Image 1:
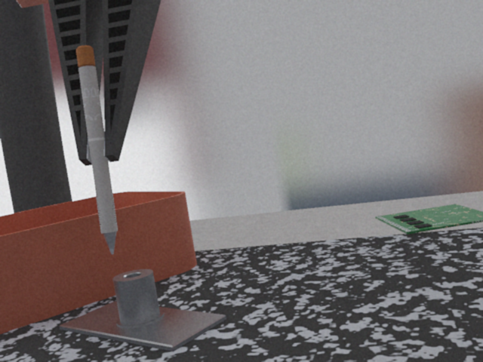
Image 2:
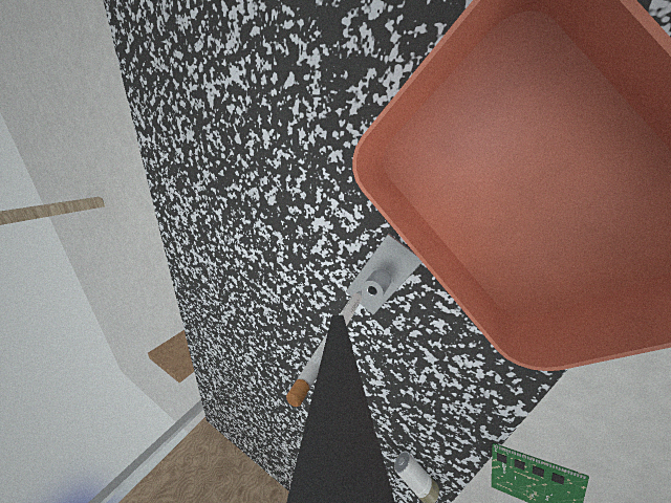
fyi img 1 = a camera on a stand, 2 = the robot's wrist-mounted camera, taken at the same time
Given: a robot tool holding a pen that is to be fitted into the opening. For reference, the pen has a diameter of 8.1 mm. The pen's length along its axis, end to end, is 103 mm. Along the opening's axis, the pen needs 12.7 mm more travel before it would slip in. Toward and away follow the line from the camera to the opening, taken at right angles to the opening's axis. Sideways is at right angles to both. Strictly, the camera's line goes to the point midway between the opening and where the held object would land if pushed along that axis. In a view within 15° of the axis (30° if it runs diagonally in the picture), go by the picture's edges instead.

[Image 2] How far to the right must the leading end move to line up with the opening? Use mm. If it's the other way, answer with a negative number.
7.3
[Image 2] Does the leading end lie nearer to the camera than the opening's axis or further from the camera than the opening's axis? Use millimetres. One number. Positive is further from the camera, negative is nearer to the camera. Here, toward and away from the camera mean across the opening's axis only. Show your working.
Image 2: leading end at (361, 290), opening at (372, 290)
Image 1: leading end at (112, 254), opening at (132, 275)
Let g be the gap along the axis, d the offset away from image 2's camera, and s the offset to the right in image 2
s ≈ -7.3 mm
In image 2 it looks 4.7 mm out along the axis: 0.61 g + 0.79 d + 0.02 s = 4.7
In image 1 it looks 12.0 mm out along the axis: 0.97 g - 0.18 d + 0.15 s = 12.0
Solving: g = 12.8 mm, d = -3.8 mm
So: -3.8
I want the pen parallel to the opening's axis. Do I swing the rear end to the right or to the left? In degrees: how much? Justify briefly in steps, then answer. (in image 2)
Leading end at (361, 290)
50 mm back along its center line: (337, 329)
If it were straight, that would be at (331, 327)
The difference has a component of 6.1 px to the right
At about 1.55 px/mm, that's 6.1 / 1.55 = 3.9 mm
Its rear end leans asin(3.9 / 50) = 4° that way, so its leading end points to the left
So: 4° left
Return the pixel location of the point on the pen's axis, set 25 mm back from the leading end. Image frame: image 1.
(105, 204)
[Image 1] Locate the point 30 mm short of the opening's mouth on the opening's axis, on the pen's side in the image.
(122, 216)
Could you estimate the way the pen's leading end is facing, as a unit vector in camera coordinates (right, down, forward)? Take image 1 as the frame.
[0.13, 0.99, 0.01]
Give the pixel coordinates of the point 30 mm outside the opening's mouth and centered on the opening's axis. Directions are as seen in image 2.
(357, 310)
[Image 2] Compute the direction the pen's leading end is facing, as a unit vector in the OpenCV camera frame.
[0.40, -0.39, 0.83]
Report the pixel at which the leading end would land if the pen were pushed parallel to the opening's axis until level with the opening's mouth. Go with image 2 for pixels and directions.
(367, 282)
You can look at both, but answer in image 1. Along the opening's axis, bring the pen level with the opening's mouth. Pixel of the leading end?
(116, 279)
